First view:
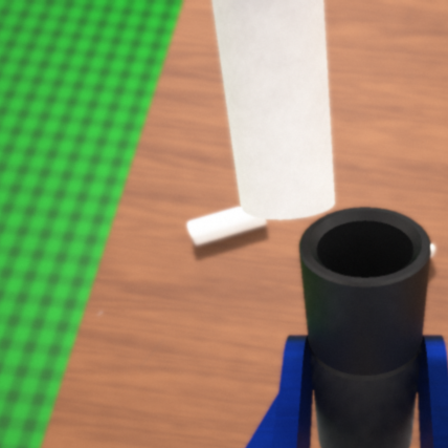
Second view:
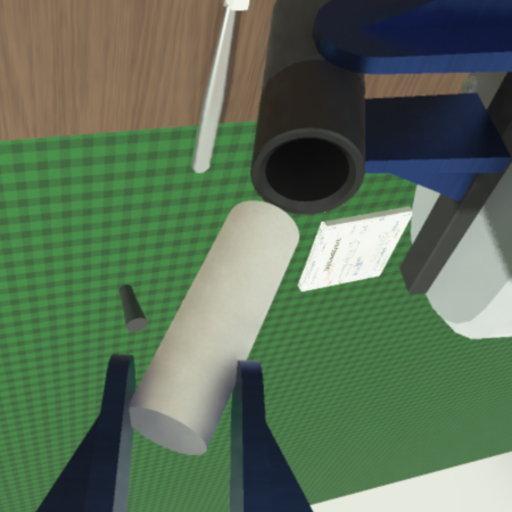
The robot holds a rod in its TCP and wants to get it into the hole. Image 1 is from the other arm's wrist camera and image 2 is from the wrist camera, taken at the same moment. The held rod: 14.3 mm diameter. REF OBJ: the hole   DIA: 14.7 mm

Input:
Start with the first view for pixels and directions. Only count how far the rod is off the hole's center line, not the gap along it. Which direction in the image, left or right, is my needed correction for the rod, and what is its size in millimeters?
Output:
Right, 11 mm
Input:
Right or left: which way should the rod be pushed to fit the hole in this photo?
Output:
It should be pushed to the right.
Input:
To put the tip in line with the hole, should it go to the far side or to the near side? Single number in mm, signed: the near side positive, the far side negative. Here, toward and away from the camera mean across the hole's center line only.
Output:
7
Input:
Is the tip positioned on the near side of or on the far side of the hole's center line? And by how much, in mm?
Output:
7 mm to the far side
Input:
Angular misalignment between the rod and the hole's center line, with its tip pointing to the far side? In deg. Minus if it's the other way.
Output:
-15
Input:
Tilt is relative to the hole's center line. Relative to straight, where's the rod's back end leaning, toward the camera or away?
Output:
It's leaning away from the camera.
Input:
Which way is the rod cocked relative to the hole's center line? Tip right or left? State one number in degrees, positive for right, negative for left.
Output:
0
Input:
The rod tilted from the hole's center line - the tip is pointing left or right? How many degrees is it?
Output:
0 degrees
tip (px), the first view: (288, 204)
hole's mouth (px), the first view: (365, 241)
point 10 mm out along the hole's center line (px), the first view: (365, 181)
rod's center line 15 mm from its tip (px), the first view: (278, 100)
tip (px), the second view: (263, 229)
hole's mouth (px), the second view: (306, 176)
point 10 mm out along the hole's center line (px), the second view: (303, 217)
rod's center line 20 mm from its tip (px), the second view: (224, 308)
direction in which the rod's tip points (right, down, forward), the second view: [0.41, -0.79, 0.45]
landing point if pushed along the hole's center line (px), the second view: (264, 218)
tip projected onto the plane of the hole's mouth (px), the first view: (290, 220)
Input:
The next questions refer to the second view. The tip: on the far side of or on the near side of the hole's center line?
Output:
far side
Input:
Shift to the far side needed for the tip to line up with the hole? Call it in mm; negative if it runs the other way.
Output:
-11
